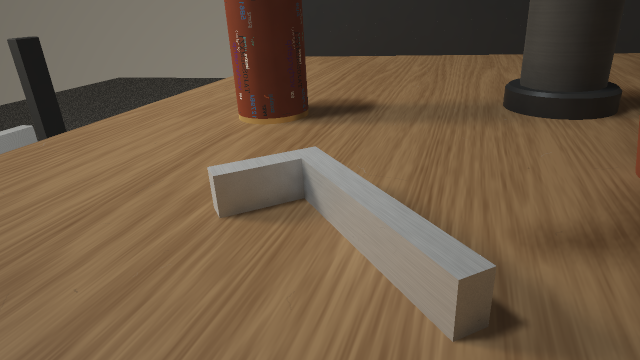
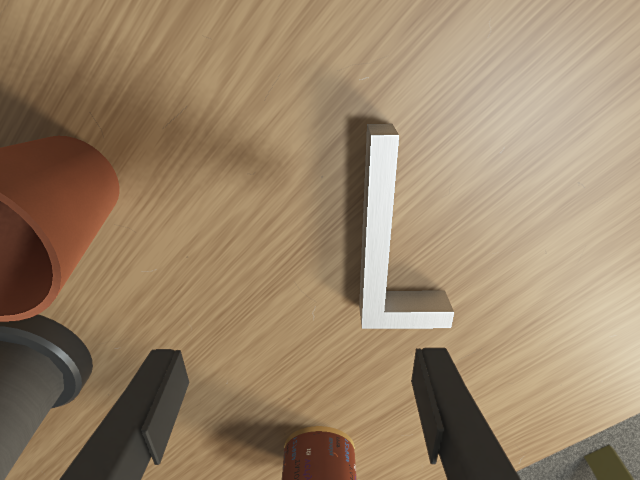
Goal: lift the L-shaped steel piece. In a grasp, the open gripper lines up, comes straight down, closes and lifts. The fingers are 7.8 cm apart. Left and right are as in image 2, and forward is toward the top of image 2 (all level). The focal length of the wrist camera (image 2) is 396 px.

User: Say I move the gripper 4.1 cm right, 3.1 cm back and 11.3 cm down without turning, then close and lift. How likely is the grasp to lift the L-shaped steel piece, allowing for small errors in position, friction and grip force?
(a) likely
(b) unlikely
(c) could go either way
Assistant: a

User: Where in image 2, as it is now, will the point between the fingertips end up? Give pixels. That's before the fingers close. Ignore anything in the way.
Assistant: (376, 259)
